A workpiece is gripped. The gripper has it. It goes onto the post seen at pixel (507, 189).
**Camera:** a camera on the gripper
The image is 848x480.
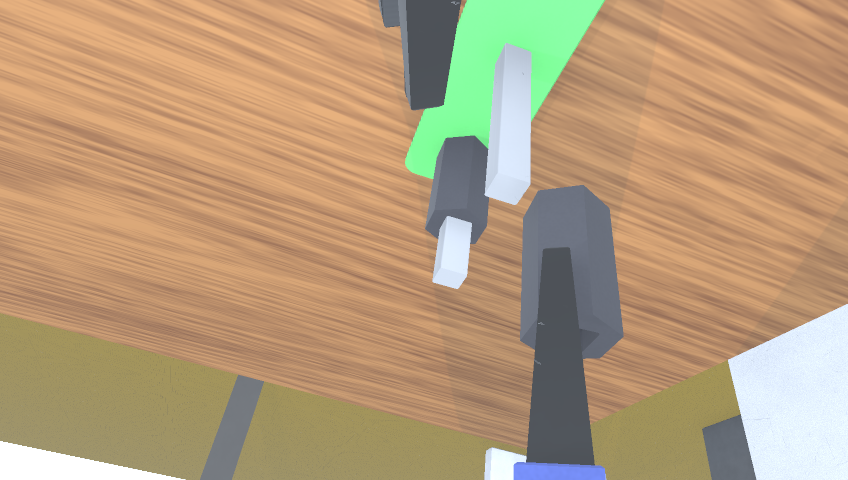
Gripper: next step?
Turn the workpiece 5.5 degrees clockwise, as seen from its back end. Move the workpiece 15 mm left and 7 mm to the near side. Then guide it straight on.
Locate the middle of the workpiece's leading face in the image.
(565, 212)
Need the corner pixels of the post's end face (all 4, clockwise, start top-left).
(497, 172), (531, 183), (515, 205), (483, 195)
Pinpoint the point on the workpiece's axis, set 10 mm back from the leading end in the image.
(566, 241)
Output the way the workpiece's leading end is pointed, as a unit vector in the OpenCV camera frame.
[0.12, -0.78, 0.62]
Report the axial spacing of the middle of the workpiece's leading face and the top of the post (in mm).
2 mm
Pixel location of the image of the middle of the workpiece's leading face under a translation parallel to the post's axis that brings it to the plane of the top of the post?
(565, 207)
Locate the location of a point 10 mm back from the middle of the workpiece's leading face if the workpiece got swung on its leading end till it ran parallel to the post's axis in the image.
(566, 241)
